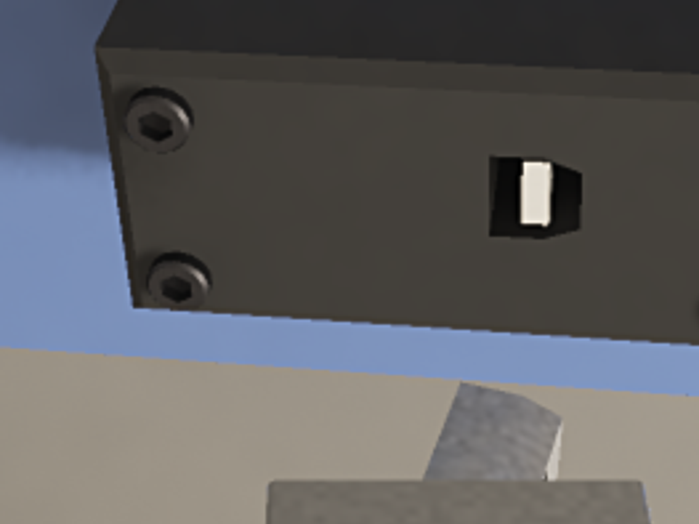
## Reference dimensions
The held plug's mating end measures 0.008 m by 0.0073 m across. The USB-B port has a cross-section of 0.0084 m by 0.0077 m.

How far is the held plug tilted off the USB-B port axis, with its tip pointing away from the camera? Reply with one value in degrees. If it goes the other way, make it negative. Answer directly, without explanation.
-0.8
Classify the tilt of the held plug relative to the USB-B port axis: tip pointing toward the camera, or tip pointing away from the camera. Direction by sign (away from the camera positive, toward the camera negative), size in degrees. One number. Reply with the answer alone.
-0.8
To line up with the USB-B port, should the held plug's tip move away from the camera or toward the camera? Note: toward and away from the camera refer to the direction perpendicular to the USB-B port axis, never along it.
Away
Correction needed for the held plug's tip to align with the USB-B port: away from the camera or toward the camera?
Away
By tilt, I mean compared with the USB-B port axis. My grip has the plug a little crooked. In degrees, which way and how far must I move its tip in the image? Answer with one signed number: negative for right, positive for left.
9.6°
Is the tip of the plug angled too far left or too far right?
Too far right
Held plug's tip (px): [509, 432]
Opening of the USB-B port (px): [535, 199]
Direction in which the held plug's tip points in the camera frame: [0.31, -0.56, 0.77]
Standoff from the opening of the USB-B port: 28.3 mm
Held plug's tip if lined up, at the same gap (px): [509, 440]
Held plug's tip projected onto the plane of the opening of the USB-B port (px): [535, 191]
